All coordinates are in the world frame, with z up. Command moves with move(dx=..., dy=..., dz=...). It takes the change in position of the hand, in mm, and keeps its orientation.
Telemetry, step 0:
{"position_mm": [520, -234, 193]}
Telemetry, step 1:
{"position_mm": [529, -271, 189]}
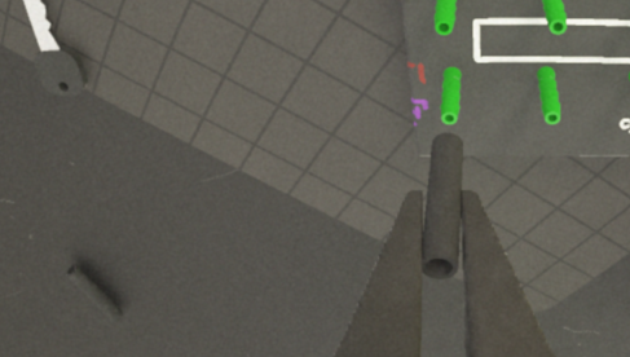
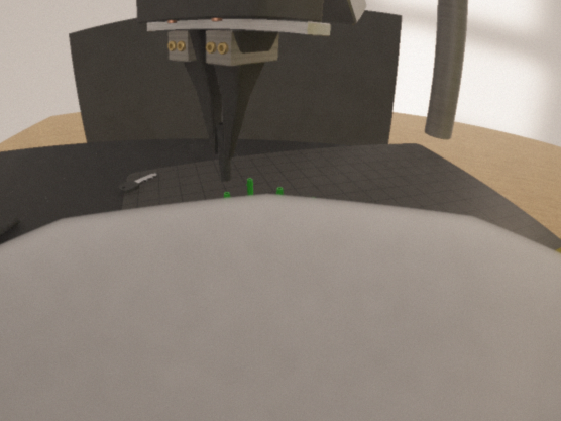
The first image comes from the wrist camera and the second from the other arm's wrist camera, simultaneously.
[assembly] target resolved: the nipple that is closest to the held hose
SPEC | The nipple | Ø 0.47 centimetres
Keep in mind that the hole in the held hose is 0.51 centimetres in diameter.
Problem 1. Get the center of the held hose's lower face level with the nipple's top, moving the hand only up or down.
move(dx=0, dy=0, dz=-10)
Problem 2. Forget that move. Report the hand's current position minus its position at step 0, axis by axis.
[9, -37, -4]
